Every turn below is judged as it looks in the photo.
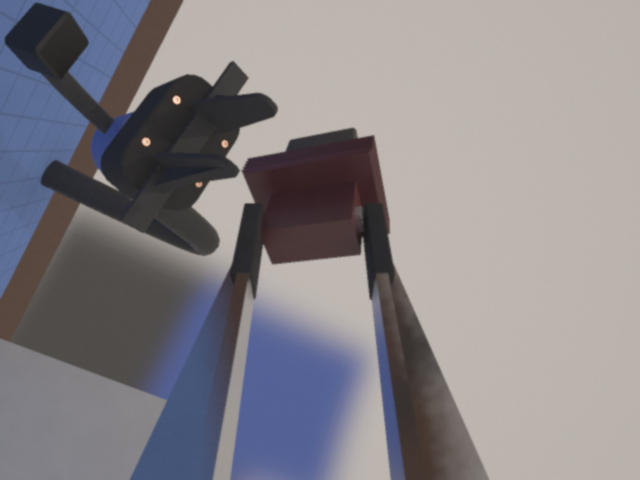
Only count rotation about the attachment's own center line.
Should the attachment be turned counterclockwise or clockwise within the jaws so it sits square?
Clockwise
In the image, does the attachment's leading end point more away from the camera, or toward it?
Away
